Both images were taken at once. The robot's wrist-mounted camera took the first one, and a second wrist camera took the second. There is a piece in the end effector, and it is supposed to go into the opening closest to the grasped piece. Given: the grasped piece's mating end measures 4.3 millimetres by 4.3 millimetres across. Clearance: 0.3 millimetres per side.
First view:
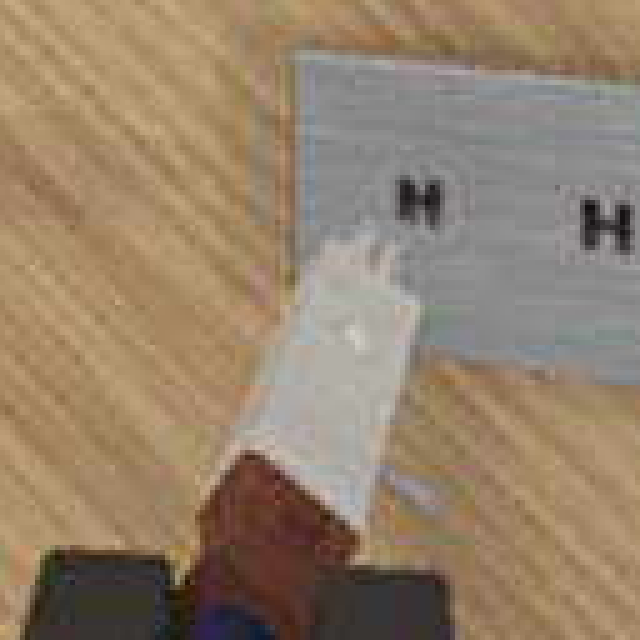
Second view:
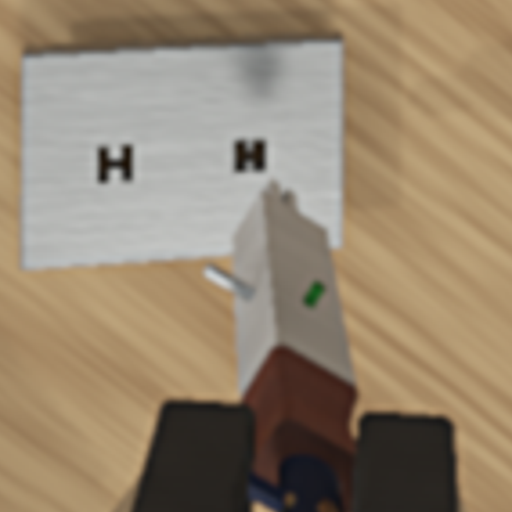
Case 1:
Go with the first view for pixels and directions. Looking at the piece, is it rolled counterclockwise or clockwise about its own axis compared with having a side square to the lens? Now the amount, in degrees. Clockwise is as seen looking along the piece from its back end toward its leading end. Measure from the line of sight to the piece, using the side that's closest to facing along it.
Hard to tell from this view: probably between 22 deg clockwise and 9 deg counterclockwise. I'd look again from closer, or from another side.
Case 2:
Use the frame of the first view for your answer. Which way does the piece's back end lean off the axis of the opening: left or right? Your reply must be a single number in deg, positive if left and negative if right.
-1
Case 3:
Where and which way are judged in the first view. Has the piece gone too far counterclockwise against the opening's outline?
No
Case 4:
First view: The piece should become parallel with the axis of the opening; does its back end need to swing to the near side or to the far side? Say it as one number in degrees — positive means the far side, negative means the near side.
1
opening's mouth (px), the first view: (419, 203)
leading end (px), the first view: (371, 249)
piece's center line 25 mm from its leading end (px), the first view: (324, 390)
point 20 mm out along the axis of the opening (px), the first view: (384, 301)
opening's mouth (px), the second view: (249, 155)
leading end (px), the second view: (275, 198)
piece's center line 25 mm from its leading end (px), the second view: (287, 298)
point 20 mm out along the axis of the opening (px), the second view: (259, 222)
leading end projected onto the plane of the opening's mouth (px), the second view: (268, 159)
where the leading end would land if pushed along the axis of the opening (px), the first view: (393, 193)
